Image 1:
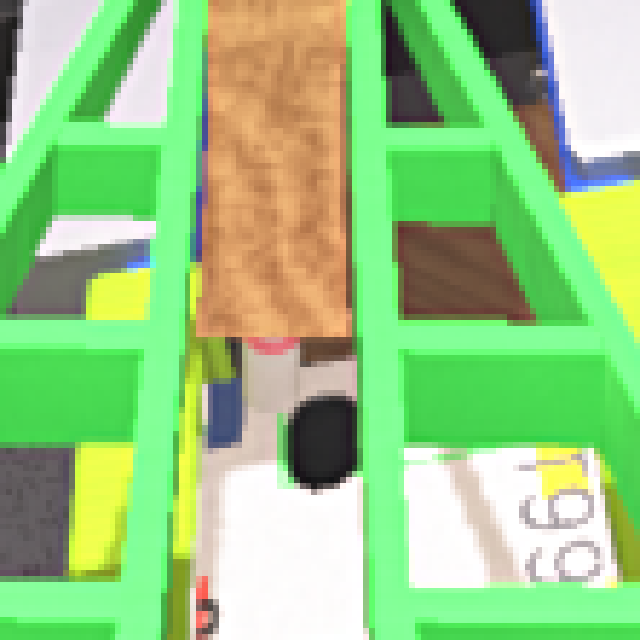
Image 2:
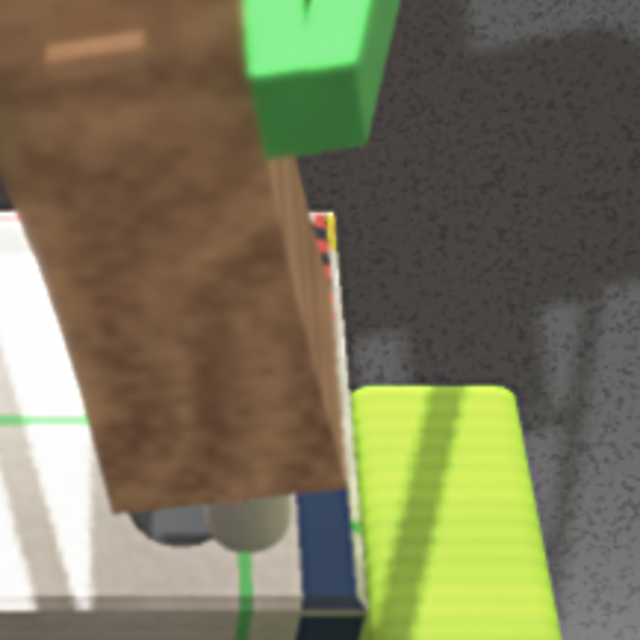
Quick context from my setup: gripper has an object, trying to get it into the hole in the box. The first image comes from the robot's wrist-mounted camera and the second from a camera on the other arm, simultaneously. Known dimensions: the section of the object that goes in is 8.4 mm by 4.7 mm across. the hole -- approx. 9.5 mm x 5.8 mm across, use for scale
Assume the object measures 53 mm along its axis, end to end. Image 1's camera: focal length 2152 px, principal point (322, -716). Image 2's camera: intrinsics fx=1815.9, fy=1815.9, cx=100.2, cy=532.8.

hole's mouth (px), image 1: (324, 441)
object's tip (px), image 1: (271, 375)
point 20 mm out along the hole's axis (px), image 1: (273, 231)
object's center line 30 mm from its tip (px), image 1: (276, 51)
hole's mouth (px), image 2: (179, 472)
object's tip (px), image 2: (248, 490)
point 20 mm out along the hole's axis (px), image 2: (197, 257)
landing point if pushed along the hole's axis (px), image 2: (243, 524)
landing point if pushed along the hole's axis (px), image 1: (280, 414)

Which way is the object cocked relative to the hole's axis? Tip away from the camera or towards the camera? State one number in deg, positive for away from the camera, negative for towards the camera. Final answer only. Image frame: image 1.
2.6

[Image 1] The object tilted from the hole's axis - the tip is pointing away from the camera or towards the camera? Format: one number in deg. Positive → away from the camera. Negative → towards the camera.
2.6

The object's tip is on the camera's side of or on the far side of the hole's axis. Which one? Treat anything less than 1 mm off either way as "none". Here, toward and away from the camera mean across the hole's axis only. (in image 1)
far side

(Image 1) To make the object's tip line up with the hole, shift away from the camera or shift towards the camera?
towards

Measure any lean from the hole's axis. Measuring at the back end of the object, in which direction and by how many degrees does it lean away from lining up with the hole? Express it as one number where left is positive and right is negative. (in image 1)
-12.1°

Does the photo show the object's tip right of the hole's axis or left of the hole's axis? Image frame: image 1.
left

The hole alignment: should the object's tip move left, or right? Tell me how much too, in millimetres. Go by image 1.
right, 2.9 mm
